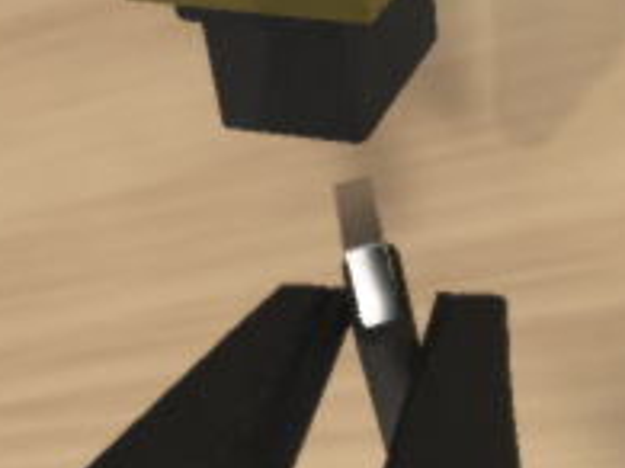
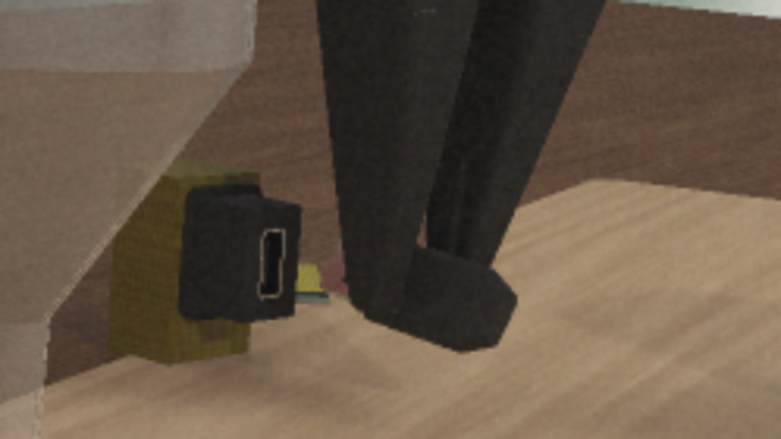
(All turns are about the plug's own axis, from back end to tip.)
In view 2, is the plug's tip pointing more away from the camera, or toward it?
away
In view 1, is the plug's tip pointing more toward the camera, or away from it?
toward
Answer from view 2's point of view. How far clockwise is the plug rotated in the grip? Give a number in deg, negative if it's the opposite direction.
22.4
